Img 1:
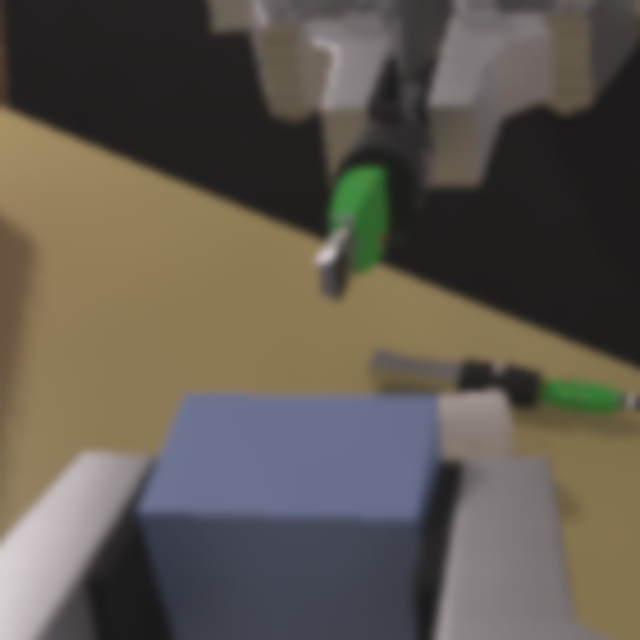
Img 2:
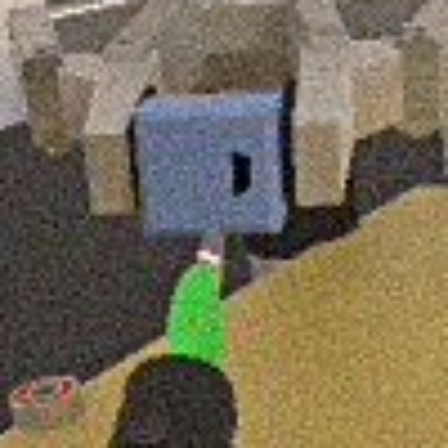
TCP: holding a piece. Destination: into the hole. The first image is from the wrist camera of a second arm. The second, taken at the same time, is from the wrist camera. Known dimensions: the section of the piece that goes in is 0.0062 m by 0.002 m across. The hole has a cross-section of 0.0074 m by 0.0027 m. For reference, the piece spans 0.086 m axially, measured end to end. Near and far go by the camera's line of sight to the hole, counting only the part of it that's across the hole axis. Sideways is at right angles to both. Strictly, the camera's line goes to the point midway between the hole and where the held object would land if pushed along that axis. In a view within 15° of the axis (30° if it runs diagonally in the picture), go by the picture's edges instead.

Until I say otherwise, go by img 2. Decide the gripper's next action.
Swing the piece's tail end 13° toward the top of the picture, pivoting on its leading end. Shift the piece 1.0 mm to the left and 2.0 mm toward the top of the picture. Then slide it straight in.
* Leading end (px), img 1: x=327, y=279
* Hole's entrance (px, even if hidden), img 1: x=266, y=477
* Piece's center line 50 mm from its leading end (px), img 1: x=391, y=166
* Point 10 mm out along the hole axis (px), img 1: x=287, y=407
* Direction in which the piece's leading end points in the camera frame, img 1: [-0.03, 0.32, -0.95]
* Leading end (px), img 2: x=216, y=245
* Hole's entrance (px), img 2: x=241, y=173
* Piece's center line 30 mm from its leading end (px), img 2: x=186, y=380
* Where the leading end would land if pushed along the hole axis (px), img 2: x=248, y=185
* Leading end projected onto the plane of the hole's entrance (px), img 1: x=260, y=494
